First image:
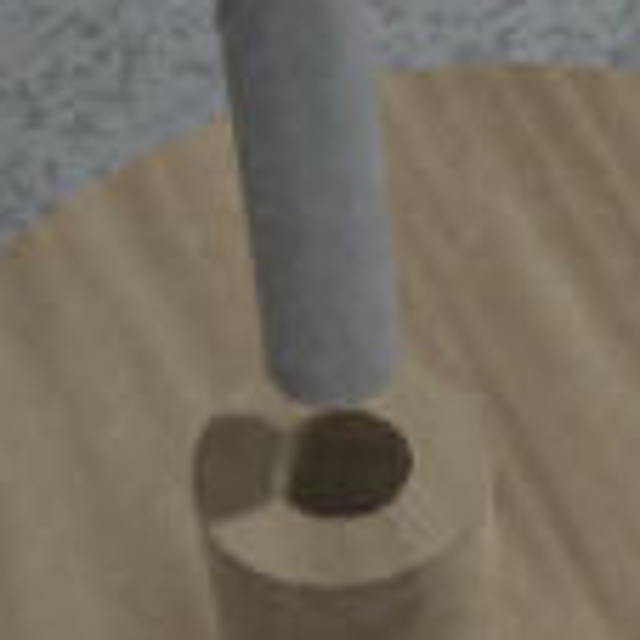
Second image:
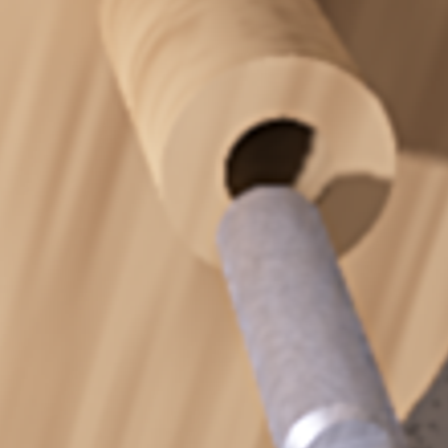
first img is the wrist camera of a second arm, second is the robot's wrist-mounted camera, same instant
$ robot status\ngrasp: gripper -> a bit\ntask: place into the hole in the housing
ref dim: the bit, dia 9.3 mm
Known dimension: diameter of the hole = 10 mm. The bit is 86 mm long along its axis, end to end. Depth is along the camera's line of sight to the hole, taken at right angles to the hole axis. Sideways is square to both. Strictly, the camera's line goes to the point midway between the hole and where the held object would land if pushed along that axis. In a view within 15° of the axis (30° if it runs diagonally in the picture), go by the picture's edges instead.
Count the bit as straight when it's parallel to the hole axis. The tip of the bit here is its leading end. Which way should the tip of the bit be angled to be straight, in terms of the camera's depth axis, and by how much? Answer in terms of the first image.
Away from the camera, 3°
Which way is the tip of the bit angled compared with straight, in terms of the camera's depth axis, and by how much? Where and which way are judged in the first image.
Toward the camera, 3°
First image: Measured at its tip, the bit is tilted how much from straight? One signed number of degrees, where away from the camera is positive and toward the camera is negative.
-3°
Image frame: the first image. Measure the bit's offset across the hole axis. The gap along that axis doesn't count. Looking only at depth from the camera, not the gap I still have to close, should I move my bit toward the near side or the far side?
Toward the near side.
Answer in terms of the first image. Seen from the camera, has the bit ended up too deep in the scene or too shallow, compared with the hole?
Too deep
